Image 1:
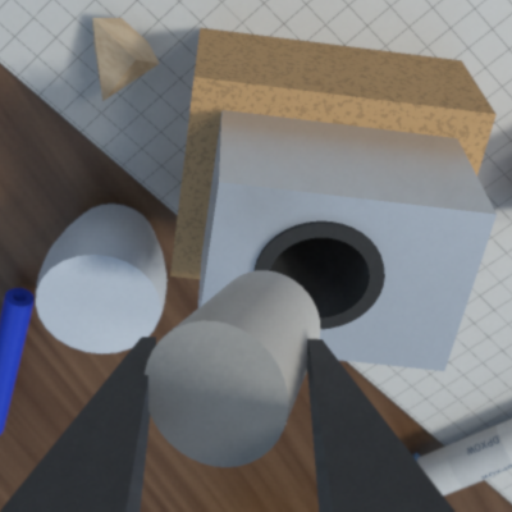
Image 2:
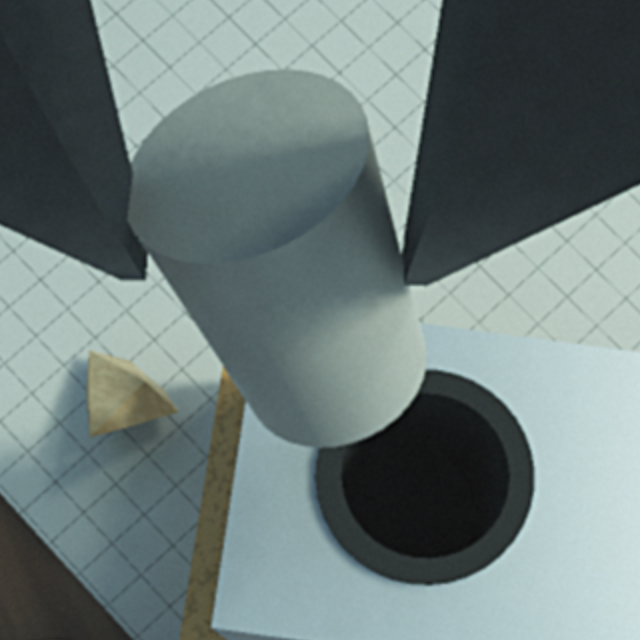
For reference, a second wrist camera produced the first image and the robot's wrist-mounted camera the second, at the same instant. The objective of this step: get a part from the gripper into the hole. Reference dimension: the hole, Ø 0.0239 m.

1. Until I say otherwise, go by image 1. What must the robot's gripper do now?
Swing the part's back end 14.2° to the right and 22.0° away from the viewer, pivoting on its leading end. Shift the part 13 mm to the right and 9 mm away from the viewer. Then slide it straight in.
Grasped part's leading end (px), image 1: [266, 323]
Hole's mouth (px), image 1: [319, 278]
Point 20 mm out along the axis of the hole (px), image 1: [327, 336]
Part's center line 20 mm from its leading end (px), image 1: [238, 361]
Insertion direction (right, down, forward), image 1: [0.01, -0.45, 0.89]
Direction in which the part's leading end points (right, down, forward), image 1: [0.29, -0.11, 0.95]
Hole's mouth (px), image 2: [425, 474]
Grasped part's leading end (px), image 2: [335, 368]
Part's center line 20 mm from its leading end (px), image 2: [286, 260]
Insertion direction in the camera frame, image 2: [0.00, 0.17, 0.99]
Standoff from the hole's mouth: 25 mm
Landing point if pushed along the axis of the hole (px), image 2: [330, 419]
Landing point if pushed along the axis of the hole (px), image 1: [263, 250]

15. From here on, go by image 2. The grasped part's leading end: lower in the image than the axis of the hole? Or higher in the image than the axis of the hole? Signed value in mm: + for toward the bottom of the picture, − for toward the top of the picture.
-8
